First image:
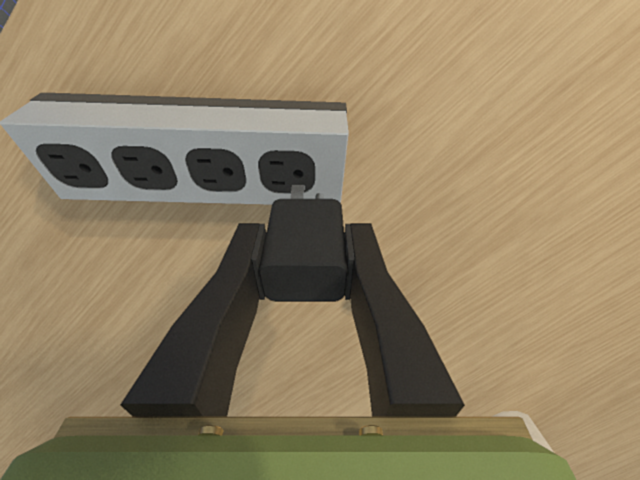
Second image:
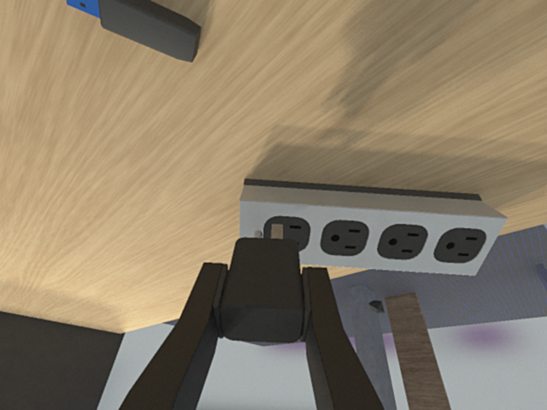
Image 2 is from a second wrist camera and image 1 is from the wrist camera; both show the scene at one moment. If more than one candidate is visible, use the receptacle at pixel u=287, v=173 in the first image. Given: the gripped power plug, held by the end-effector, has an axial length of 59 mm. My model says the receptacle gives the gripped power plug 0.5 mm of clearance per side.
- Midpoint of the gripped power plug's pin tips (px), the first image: [308, 196]
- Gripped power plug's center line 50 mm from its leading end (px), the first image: [304, 267]
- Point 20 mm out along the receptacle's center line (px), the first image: [284, 198]
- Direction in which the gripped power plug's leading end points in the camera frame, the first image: [0.00, -0.69, 0.73]
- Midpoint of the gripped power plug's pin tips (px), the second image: [268, 233]
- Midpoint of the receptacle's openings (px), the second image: [286, 235]
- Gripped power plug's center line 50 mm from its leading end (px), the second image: [263, 306]
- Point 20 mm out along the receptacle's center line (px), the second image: [287, 254]
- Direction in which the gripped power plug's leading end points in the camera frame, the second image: [0.03, -0.53, 0.85]
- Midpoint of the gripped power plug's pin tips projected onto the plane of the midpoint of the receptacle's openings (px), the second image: [268, 224]
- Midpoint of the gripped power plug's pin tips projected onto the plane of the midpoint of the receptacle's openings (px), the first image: [309, 184]
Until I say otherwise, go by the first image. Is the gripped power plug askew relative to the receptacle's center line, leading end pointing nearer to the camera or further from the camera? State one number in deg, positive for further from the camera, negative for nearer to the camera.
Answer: 5
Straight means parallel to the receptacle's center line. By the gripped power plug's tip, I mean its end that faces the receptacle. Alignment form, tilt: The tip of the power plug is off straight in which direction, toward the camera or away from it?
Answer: The tip is off straight by 5° away from the camera.
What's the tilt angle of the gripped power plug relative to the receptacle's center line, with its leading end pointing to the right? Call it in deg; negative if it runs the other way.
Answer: 1
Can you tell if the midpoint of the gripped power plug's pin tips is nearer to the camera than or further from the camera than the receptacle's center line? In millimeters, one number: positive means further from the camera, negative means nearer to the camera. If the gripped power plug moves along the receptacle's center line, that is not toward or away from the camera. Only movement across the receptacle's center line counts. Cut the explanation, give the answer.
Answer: 5.8
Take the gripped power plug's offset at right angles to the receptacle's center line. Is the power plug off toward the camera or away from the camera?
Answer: away from the camera
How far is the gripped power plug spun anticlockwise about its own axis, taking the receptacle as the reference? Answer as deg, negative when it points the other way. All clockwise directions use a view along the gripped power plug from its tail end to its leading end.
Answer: 2
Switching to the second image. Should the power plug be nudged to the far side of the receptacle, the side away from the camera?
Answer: Yes
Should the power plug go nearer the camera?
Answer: No
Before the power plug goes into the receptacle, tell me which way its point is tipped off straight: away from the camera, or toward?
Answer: Toward
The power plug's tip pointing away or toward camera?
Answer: toward
